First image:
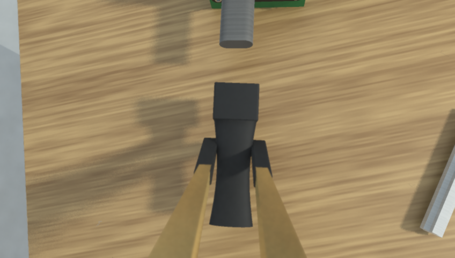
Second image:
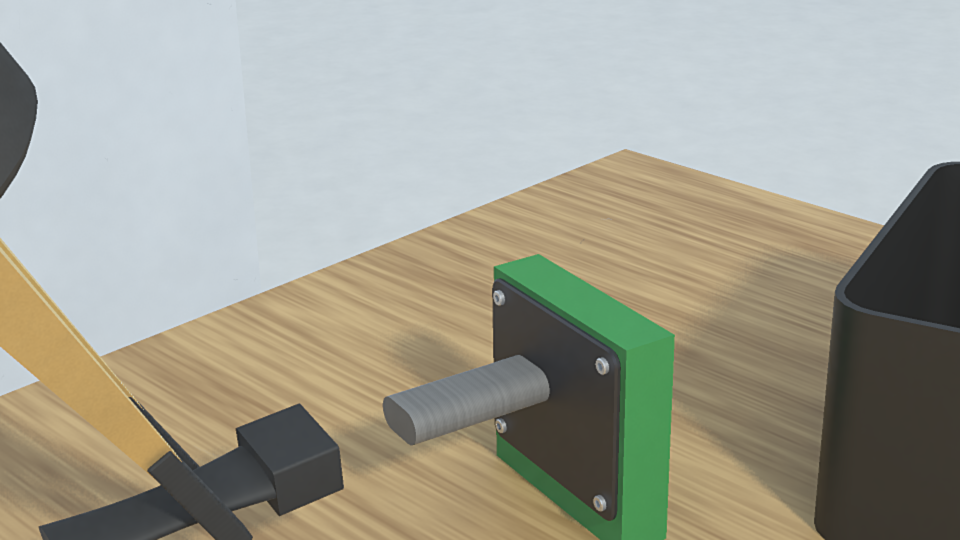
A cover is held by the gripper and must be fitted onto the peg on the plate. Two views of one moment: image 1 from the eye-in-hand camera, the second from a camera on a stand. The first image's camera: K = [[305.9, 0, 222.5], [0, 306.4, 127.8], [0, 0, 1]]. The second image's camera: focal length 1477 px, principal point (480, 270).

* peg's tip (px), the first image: (235, 44)
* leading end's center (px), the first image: (236, 85)
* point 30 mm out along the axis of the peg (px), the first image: (233, 94)
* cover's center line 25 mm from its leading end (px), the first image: (234, 130)
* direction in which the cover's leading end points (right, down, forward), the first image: [0.05, -1.00, 0.09]
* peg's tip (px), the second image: (399, 420)
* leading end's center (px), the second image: (321, 445)
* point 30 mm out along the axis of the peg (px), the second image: (304, 451)
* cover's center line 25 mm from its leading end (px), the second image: (239, 479)
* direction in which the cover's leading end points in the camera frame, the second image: [0.84, -0.31, 0.44]
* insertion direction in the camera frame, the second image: [0.85, -0.24, 0.48]
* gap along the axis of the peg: 26 mm
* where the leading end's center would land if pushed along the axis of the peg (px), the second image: (401, 419)
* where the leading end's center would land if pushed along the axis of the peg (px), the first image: (238, 43)
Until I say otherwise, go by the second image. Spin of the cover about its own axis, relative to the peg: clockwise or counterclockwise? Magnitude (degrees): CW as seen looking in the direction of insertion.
5° clockwise
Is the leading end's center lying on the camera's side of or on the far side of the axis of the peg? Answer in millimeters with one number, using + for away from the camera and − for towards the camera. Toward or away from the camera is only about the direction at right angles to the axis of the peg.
-2
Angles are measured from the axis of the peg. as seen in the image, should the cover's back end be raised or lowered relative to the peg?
it should be raised.
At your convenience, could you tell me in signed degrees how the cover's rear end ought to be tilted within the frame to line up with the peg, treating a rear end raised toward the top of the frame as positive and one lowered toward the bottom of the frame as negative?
+4°
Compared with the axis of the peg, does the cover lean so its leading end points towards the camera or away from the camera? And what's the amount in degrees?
3° towards
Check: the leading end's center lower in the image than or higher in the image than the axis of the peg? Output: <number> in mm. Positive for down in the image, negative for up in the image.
0
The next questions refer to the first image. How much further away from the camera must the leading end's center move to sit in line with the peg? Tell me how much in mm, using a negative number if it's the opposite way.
1
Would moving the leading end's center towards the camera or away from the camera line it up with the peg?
away
